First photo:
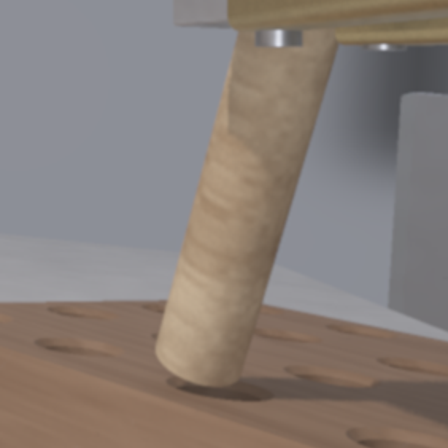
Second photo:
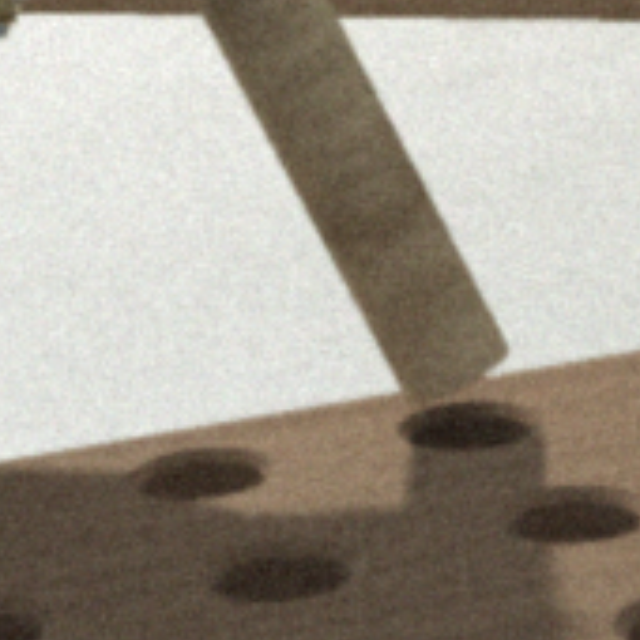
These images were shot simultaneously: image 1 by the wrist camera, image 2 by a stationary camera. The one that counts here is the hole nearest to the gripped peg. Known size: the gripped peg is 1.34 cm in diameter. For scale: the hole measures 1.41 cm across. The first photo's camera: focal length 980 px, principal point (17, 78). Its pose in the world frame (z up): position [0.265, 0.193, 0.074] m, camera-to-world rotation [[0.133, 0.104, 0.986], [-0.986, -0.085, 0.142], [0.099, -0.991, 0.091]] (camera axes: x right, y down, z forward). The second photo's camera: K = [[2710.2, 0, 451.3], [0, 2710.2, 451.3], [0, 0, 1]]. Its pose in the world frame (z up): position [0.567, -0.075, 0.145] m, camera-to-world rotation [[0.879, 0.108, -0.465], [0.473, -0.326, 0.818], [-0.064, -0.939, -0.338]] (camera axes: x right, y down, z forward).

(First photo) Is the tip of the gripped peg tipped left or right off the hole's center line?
Left

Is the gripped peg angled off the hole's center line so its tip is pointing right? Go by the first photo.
No
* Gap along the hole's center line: 4 mm
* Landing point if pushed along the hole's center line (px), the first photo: (195, 388)
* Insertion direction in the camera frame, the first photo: [-0.10, 0.99, -0.09]
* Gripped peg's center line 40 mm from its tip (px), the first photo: (265, 118)

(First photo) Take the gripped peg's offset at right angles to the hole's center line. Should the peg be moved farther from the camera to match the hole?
Yes

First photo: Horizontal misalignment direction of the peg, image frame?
left

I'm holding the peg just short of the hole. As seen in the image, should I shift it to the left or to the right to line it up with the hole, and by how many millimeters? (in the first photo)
To the right, 4 mm

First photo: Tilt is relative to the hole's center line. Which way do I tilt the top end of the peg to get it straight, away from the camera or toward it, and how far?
Away from the camera, 22 degrees

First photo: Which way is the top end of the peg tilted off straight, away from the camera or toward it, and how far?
Toward the camera, 22 degrees
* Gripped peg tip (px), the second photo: (458, 375)
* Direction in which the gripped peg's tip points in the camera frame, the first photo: [-0.18, 0.93, 0.31]
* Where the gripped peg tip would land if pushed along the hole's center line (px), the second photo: (461, 411)
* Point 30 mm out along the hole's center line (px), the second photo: (453, 168)
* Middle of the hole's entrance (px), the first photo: (219, 387)
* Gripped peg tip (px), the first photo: (198, 359)
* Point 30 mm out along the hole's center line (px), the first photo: (234, 194)
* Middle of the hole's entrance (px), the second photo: (469, 425)
